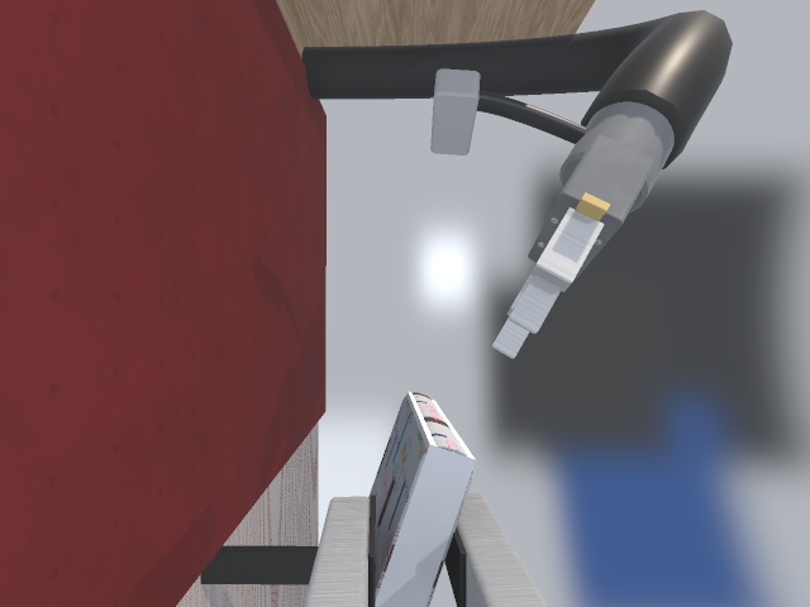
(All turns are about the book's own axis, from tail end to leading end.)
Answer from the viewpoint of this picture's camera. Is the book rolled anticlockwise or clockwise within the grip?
clockwise

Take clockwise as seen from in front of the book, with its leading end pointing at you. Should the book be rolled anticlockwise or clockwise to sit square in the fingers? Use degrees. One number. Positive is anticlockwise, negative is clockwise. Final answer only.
-19
